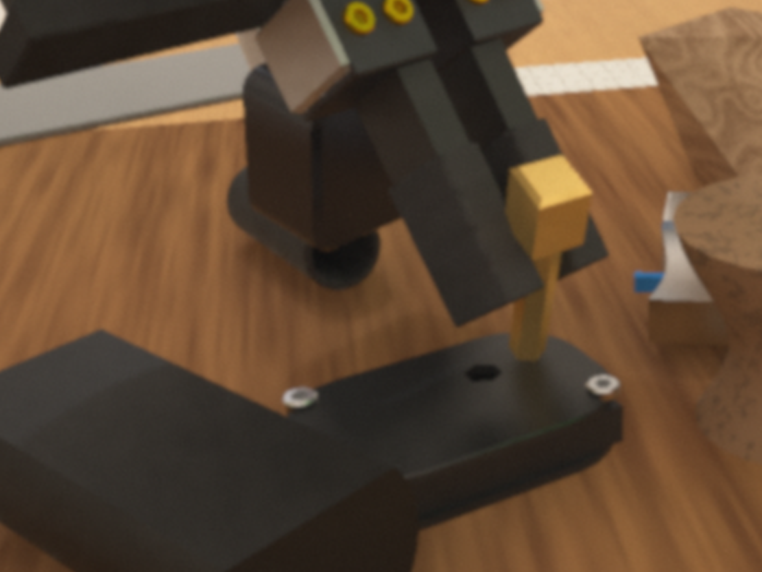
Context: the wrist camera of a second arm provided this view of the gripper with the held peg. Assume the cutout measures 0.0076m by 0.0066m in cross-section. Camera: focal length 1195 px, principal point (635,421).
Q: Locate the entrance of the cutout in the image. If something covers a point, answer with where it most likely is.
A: (483,372)
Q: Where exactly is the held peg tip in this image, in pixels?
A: (527,348)
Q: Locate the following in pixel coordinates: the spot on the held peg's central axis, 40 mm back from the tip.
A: (549,195)
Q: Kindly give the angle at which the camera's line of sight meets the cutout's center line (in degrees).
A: 61°
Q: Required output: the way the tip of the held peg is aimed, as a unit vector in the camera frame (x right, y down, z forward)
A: [-0.16, 0.60, 0.78]
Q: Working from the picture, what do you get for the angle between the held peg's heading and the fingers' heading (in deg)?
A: 55°
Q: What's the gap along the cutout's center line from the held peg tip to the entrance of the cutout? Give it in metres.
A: 0.002 m
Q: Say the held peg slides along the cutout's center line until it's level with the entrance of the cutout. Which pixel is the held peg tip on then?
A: (527,355)
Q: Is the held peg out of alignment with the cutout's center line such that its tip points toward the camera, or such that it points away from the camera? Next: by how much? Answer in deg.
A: Away, 22°
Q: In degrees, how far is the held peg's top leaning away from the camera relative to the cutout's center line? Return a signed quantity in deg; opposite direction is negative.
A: -22
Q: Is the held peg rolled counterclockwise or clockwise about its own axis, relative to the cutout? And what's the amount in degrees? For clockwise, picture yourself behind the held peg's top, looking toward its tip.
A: Unclear from this view: probably between 19° clockwise and 9° counterclockwise. A closer look or another angle would help.
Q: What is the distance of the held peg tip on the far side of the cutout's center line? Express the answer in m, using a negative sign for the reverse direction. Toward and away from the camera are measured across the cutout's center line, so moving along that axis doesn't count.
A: 0.006
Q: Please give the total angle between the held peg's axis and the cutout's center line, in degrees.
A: 23°
